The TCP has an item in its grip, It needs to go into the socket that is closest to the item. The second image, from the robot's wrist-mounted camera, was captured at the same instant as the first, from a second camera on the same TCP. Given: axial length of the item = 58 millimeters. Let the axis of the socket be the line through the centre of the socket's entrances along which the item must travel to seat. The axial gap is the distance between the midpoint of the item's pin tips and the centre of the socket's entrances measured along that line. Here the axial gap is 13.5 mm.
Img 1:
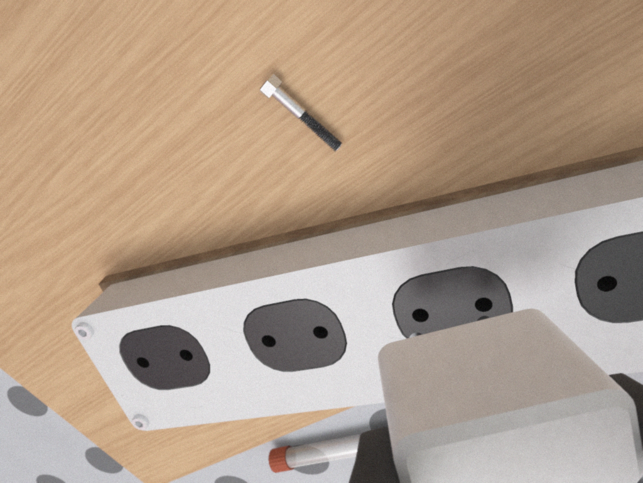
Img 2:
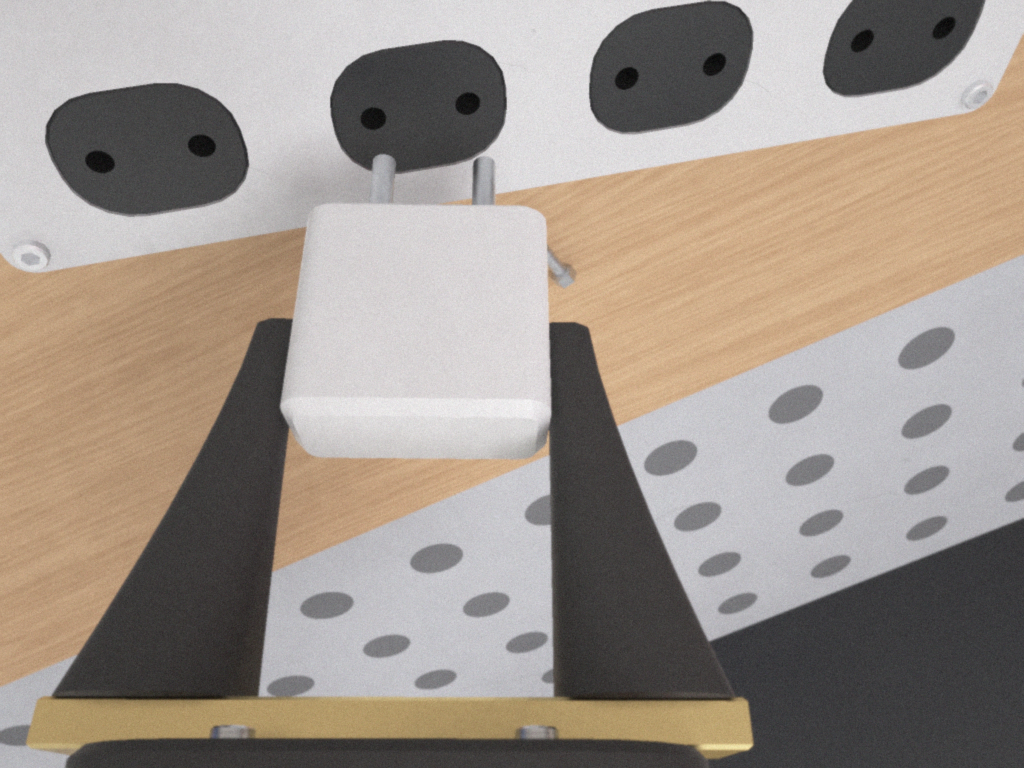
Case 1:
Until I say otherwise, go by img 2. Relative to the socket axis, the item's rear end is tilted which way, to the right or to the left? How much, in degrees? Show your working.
Tip at [434, 161]
50 mm back along its center line: [421, 393]
If it were straight, that would be at [489, 355]
The difference has a component of 78.0 px to the left
At about 6.32 px/mm, that's 78.0 / 6.32 = 12.3 mm
Its rear end leans asin(12.3 / 50) = 14° that way, so its tip points to the right
Answer: left, 14°
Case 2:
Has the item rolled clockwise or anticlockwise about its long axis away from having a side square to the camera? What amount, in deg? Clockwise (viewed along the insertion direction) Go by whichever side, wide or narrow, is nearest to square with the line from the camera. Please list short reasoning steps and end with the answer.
Across its tip, its midline runs from [373, 160] to [495, 162]
Square to the camera, that would run from [373, 156] to [494, 166]
So it's rolled about 6° anticlockwise
Answer: anticlockwise, 6°
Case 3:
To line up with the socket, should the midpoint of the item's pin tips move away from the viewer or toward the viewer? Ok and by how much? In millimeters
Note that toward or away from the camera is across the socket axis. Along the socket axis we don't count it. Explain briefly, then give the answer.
Img 2: tip at [434, 161], socket at [420, 111]
Img 1: tip at [449, 330], socket at [451, 310]
Let g be the gap along the axis, d the offset away from img 2's camera, and s the offset to the right in img 2
s ≈ -0.1 mm
In img 2 it looks 9.4 mm out along the axis: 0.55 g + 0.83 d = 9.4
In img 1 it looks 5.6 mm out along the axis: 0.56 g - 0.79 d + 0.26 s = 5.6
Solving: g = 13.4 mm, d = 2.4 mm
Answer: toward, 2.4 mm
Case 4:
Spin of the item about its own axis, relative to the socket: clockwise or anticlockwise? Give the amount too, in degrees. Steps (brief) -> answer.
Across its tip, its midline runs from [373, 160] to [495, 162]
Matched to the socket, that would run from [374, 161] to [495, 161]
So it's rolled about 2° clockwise
Answer: clockwise, 2°
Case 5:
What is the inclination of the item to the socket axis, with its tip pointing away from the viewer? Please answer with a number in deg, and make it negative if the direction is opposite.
-8
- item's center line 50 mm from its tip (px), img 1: [507, 440]
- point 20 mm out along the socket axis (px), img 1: [453, 352]
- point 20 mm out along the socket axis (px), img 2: [438, 172]
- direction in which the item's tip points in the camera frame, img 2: [0.00, -0.88, 0.47]
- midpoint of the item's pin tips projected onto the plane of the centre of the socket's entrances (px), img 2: [423, 121]
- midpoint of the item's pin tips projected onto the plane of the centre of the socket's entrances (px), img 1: [448, 303]
